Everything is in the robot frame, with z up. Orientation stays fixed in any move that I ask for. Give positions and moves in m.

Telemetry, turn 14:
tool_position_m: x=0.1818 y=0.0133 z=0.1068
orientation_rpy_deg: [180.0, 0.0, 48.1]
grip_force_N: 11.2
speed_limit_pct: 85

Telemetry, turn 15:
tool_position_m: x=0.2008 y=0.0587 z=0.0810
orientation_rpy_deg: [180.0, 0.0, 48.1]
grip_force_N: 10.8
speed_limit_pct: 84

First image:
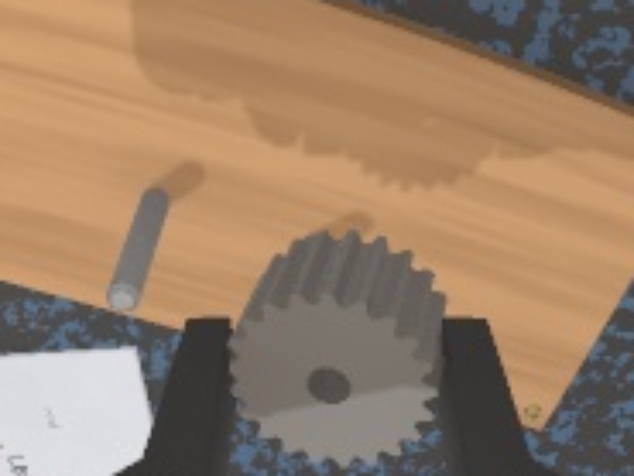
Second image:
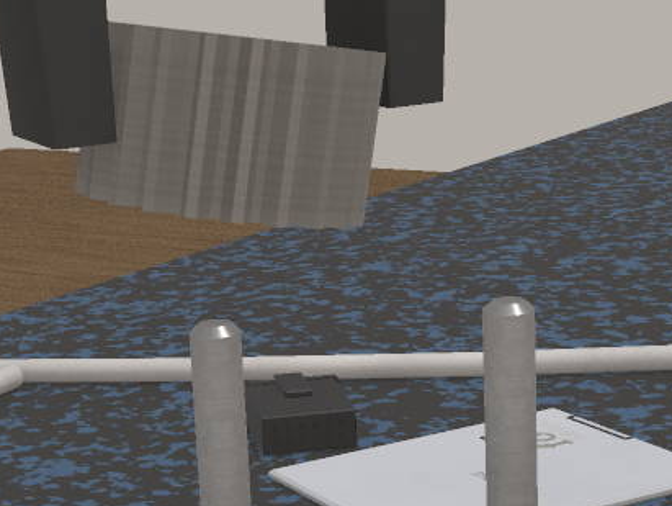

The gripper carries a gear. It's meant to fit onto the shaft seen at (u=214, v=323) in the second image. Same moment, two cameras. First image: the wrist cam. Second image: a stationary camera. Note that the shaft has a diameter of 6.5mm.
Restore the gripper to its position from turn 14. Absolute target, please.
x=0.1818 y=0.0133 z=0.1068
